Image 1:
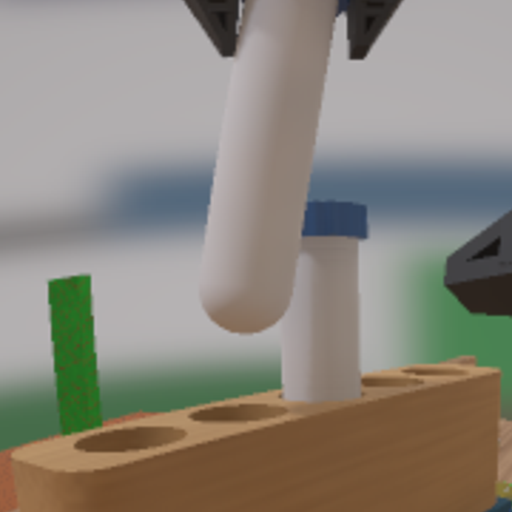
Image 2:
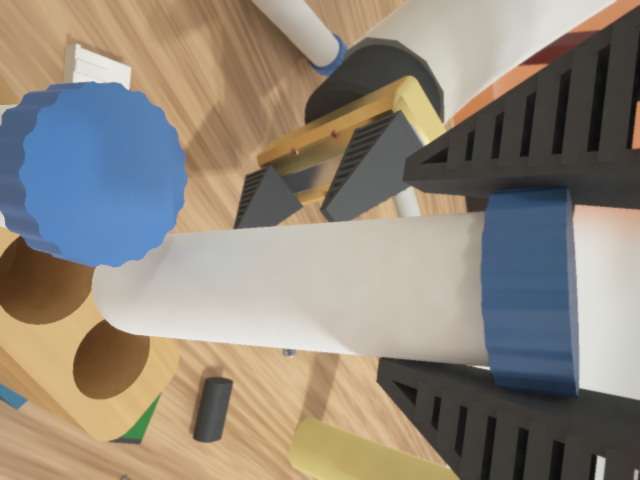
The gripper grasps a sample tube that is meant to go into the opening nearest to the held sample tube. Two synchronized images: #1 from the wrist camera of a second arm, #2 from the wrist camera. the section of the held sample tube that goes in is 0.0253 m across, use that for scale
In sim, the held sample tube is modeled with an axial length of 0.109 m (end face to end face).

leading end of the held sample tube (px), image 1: (239, 333)
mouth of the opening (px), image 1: (238, 412)
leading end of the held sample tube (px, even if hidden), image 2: (115, 284)
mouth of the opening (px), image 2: (49, 275)
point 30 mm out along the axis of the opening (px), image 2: (114, 295)
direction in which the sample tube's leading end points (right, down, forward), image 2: [-0.86, 0.04, 0.51]
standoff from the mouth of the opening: 23 mm
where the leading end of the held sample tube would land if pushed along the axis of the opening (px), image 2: (67, 270)
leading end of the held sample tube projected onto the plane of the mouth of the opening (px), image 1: (243, 415)

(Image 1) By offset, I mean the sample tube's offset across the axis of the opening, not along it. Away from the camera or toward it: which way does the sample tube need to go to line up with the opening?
away

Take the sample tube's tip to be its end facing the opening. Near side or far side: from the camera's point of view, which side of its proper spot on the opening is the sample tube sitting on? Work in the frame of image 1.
Near side

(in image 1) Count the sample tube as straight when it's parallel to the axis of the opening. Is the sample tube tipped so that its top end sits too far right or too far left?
right

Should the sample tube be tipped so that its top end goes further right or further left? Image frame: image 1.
left

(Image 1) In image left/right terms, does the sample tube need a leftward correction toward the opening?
Yes

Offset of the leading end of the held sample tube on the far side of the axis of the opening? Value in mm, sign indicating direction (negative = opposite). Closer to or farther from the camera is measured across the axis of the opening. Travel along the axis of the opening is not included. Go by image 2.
+5

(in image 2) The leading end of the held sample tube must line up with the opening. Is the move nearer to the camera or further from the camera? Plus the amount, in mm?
nearer, 5 mm
